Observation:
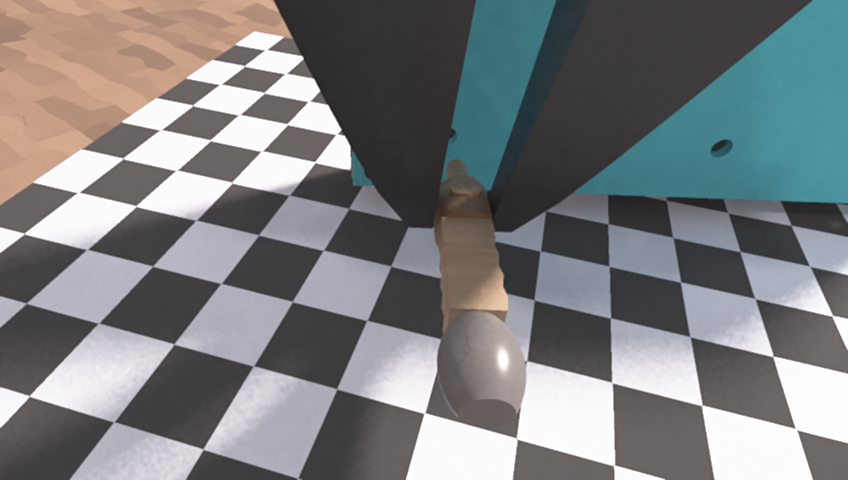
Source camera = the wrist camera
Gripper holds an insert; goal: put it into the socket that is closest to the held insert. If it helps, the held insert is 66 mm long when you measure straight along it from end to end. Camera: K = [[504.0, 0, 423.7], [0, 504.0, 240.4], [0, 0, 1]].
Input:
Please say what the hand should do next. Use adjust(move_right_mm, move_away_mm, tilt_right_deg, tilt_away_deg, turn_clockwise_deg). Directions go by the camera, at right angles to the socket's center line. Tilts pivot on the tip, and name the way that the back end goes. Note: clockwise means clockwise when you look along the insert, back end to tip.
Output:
adjust(-1.4, -3.2, 1, 6, 0)

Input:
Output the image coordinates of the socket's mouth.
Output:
(445, 136)

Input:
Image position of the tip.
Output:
(456, 167)

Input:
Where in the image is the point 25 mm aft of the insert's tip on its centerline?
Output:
(463, 229)

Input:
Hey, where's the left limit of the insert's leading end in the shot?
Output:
(446, 169)

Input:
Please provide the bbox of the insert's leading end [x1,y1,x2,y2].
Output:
[445, 158, 466, 176]

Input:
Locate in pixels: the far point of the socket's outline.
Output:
(447, 146)

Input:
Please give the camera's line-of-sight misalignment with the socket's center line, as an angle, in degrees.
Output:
31

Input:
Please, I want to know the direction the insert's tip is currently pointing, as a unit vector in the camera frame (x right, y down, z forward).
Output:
[-0.01, -0.60, 0.80]

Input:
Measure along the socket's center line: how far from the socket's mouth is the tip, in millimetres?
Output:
9 mm

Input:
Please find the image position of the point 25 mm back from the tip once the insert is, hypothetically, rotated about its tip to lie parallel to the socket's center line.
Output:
(466, 239)

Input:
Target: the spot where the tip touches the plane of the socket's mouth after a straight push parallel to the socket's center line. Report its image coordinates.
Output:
(453, 147)
